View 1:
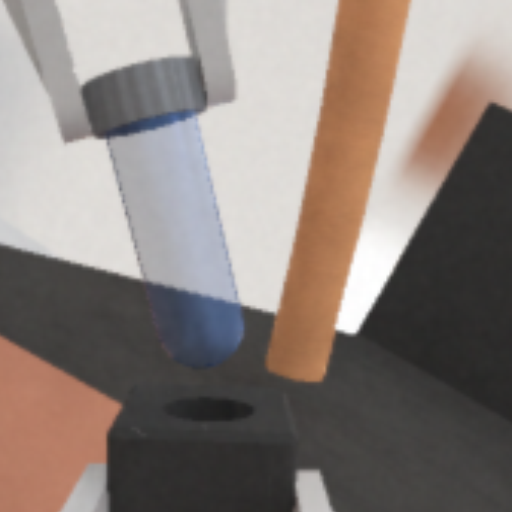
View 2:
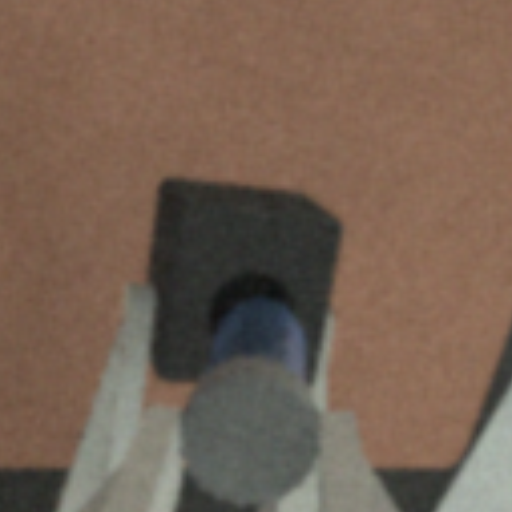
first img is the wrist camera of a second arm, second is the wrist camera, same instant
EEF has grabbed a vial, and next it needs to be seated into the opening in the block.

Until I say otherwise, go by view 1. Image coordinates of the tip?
[210, 365]

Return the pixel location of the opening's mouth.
[208, 408]

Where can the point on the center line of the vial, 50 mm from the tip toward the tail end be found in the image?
[140, 83]

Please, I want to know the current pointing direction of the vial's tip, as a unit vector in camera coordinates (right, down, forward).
[0.23, 0.93, 0.29]

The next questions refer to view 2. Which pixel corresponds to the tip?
[261, 331]

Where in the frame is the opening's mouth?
[251, 315]

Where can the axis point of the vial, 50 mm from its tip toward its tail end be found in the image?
[249, 437]

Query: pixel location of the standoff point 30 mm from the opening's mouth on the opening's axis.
[289, 370]

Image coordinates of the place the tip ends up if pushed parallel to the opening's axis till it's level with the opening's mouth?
[251, 317]

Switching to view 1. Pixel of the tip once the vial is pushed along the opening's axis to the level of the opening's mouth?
[209, 409]

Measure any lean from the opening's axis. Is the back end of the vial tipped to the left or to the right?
left

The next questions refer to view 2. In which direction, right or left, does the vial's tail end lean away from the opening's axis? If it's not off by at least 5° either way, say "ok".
Left

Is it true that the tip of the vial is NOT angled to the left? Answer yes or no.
yes
